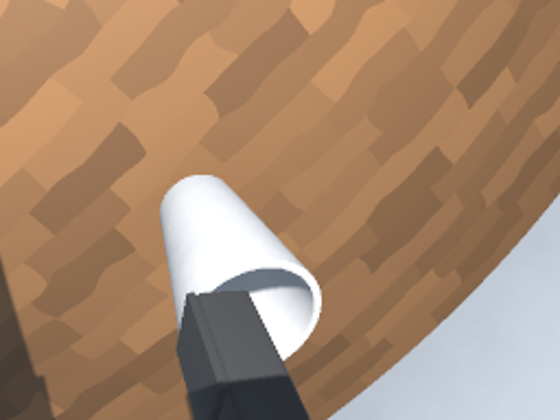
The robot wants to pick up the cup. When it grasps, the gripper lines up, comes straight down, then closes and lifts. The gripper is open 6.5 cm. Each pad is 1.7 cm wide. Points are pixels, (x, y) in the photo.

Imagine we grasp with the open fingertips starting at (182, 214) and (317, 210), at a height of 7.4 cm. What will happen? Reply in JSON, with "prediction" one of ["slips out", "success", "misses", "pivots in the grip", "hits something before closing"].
{"prediction": "slips out"}
